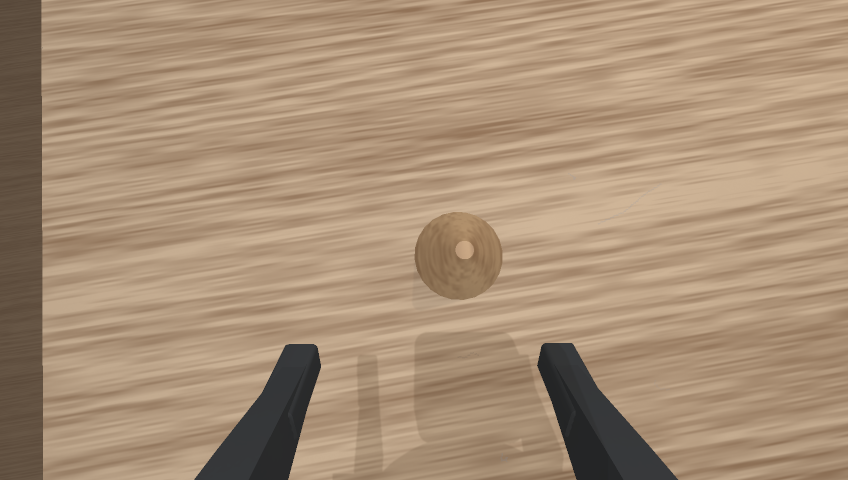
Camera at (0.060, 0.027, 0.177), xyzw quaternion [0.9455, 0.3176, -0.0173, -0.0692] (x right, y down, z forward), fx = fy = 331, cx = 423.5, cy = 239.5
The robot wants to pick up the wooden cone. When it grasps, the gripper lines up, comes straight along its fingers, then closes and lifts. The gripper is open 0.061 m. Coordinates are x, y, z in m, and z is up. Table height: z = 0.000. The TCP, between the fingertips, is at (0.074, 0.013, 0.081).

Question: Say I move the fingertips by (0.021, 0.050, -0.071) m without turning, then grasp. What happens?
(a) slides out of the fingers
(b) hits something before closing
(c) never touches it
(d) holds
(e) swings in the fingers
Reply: b

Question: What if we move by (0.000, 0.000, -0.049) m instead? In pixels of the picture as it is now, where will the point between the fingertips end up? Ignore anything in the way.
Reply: (426, 331)

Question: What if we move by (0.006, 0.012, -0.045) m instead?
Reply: (454, 318)

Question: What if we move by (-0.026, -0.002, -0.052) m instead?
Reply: (376, 297)

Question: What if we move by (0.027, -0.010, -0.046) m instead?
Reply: (464, 395)
